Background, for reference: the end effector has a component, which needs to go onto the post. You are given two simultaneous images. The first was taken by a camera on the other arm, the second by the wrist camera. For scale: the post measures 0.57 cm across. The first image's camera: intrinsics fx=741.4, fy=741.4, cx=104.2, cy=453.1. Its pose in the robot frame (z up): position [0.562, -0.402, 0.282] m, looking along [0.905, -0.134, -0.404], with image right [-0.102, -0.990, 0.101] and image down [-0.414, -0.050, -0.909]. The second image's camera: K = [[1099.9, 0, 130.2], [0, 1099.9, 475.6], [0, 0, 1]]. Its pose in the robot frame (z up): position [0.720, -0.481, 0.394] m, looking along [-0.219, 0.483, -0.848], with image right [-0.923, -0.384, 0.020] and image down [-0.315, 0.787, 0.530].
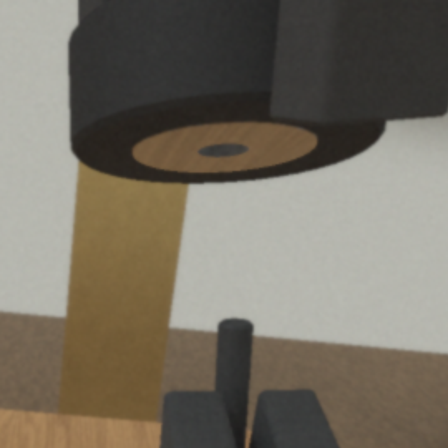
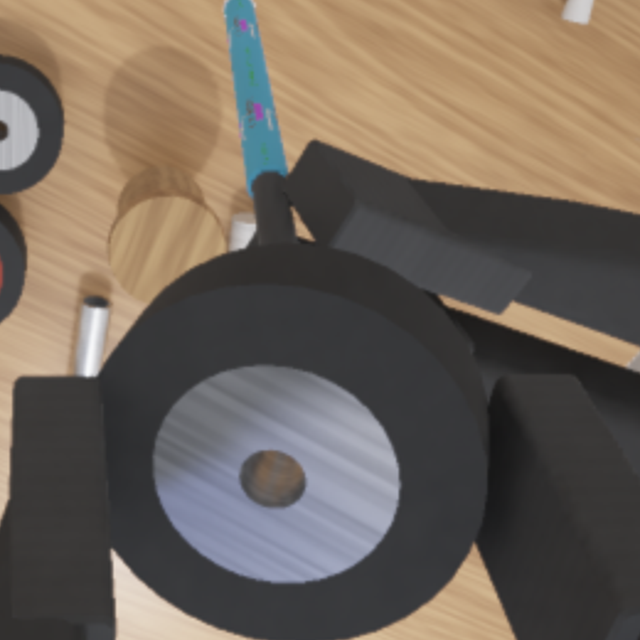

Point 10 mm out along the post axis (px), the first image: (239,257)
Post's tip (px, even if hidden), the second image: (287,293)
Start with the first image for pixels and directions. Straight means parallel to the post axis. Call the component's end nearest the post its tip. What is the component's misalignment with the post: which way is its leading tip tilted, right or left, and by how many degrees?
Right, 3 degrees
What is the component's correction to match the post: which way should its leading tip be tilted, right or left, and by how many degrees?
Left, 3 degrees
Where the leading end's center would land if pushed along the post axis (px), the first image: (214,322)
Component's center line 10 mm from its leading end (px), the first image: (223,77)
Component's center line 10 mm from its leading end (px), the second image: (278,462)
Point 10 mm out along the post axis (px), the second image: (293,331)
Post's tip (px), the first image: (235,321)
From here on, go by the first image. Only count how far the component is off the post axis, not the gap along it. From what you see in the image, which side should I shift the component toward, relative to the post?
The right
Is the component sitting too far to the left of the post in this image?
Yes
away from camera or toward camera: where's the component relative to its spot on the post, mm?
toward camera, 1.2 mm
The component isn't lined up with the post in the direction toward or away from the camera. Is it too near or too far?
Too near
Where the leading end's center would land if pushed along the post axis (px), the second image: (277,315)
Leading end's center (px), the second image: (293,422)
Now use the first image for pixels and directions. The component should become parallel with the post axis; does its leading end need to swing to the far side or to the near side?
Far side
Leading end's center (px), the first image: (223,150)
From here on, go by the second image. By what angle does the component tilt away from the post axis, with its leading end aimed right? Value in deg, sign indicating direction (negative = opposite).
+13
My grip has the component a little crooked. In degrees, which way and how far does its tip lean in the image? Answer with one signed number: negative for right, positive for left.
-13°
